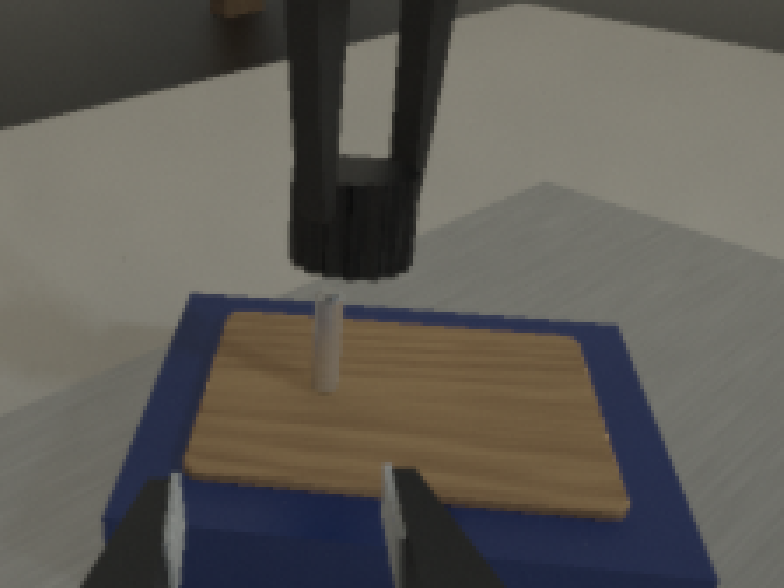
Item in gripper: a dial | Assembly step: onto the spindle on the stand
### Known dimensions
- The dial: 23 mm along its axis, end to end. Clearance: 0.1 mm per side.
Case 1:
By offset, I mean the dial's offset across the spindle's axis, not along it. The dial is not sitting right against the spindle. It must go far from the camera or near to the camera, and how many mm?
Far from the camera, by 3.4 mm.

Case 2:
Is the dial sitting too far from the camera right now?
No

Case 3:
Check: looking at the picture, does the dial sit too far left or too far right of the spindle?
Too far right

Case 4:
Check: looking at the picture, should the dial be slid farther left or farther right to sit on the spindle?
Farther left

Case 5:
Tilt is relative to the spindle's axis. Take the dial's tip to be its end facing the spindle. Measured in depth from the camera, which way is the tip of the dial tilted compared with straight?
Toward the camera

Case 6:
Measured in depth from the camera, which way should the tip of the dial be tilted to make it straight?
Away from the camera
